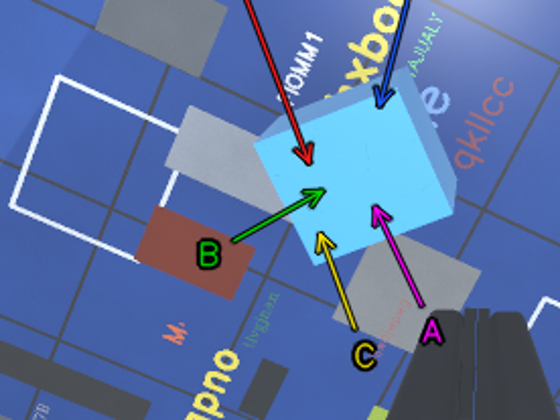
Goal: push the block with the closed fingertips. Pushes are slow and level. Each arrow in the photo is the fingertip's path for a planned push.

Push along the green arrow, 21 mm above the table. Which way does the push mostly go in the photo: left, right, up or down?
right

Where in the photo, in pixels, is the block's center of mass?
(362, 162)

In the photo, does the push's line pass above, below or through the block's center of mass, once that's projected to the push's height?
Through it

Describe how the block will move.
It slides along with almost no turn.
